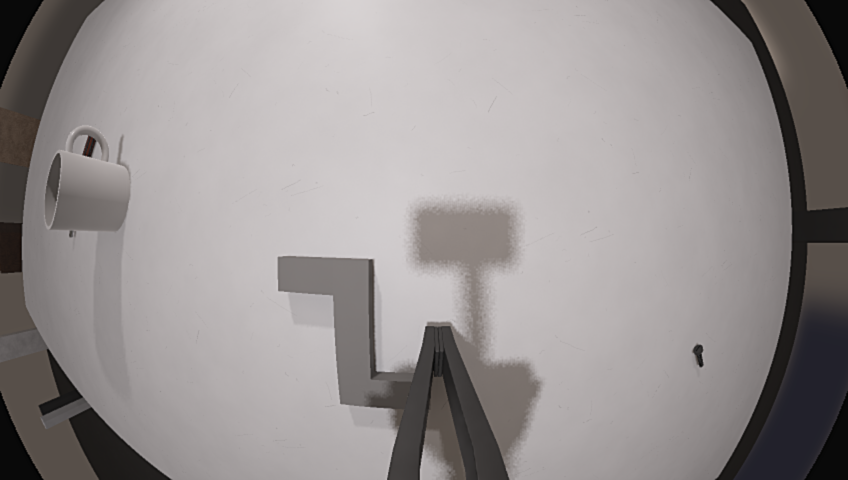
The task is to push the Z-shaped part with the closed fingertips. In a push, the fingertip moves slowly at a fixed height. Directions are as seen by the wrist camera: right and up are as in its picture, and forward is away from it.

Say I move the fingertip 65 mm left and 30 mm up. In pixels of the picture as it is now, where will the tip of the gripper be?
[331, 290]

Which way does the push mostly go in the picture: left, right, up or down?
left

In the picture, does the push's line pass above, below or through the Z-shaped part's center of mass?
Above it

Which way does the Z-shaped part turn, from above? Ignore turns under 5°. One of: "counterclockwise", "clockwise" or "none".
counterclockwise
